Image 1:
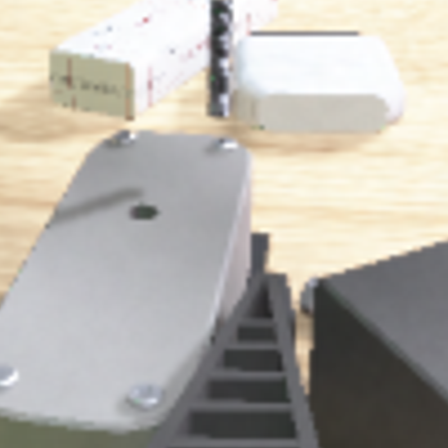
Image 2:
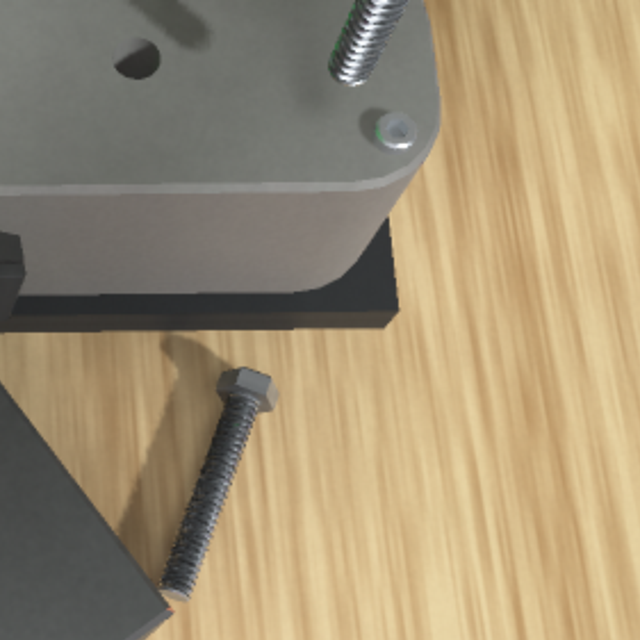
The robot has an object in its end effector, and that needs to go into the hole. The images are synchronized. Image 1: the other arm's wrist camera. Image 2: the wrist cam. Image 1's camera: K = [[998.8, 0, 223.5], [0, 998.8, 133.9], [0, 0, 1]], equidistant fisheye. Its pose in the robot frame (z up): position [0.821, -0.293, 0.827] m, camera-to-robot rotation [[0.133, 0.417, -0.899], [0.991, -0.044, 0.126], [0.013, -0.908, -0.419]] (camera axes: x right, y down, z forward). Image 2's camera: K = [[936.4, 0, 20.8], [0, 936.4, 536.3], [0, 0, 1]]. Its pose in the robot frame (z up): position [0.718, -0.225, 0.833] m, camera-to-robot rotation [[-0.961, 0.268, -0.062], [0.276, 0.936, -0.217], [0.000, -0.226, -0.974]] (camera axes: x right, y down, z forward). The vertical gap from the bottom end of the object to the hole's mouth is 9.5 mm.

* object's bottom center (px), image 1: (219, 114)
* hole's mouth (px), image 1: (142, 212)
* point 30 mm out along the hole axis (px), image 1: (138, 24)
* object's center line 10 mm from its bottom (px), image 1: (219, 56)
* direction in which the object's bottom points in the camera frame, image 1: [-0.01, 0.91, 0.42]
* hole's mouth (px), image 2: (136, 58)
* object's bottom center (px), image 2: (349, 68)
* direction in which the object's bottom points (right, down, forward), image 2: [0.00, 0.23, 0.97]
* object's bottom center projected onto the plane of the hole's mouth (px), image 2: (315, 138)
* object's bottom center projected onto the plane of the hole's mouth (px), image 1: (218, 167)
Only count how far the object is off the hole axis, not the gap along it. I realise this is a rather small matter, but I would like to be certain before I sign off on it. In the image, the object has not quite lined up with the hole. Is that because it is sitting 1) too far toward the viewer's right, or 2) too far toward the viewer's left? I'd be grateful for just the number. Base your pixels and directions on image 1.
1
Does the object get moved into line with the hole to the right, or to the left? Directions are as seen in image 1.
left
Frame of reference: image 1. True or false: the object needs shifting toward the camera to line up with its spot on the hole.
True
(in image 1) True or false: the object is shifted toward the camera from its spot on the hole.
False
